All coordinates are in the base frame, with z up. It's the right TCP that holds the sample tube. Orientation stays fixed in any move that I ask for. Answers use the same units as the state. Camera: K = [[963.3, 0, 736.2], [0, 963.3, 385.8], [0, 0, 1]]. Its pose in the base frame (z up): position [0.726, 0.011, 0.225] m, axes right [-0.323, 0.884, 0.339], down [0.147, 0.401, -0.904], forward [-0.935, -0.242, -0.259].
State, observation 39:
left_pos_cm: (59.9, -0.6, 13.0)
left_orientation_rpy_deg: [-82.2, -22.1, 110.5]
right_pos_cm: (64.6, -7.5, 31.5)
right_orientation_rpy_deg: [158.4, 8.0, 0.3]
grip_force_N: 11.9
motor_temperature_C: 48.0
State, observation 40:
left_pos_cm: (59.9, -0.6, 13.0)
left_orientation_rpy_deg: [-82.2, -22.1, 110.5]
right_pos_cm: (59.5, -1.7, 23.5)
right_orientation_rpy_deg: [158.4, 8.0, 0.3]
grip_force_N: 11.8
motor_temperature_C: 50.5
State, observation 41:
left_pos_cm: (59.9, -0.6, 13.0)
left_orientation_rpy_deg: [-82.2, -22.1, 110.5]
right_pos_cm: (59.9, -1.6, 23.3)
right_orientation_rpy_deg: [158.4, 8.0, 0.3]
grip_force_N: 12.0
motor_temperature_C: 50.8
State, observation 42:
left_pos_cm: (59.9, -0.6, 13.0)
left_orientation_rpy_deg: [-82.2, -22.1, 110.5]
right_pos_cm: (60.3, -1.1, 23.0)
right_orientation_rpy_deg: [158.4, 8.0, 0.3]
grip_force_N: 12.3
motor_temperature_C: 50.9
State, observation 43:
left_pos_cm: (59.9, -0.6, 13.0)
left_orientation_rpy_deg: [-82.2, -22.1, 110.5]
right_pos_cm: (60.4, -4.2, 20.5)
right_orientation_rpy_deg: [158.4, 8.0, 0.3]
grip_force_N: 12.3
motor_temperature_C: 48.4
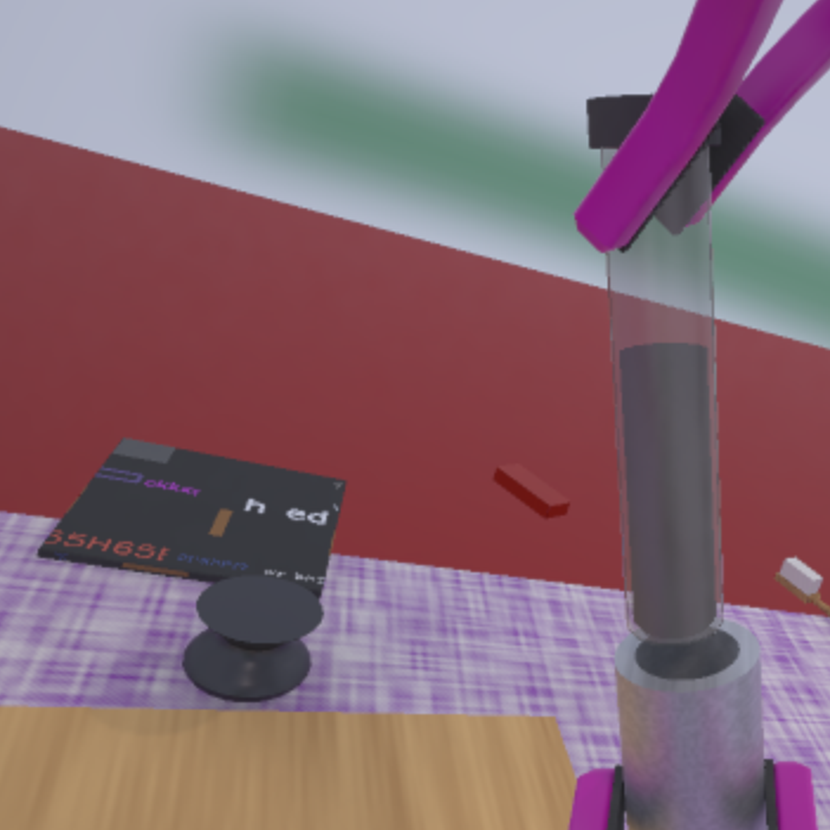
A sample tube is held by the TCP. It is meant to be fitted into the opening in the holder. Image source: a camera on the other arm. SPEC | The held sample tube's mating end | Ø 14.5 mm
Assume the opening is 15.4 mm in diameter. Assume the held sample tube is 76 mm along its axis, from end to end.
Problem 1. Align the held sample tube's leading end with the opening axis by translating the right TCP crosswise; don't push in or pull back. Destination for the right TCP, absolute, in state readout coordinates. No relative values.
(60.7, -3.9, 20.6)

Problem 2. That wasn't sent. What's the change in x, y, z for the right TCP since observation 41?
(0.5, -2.6, -2.8)
